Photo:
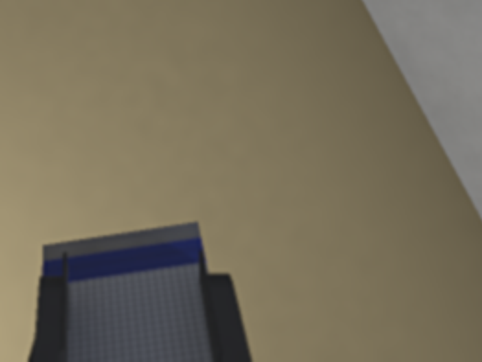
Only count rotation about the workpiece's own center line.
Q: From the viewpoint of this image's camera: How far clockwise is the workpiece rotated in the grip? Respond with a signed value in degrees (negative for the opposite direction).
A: -9
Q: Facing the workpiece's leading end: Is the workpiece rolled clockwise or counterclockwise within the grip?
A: Clockwise
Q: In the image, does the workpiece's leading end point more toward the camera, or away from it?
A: Away
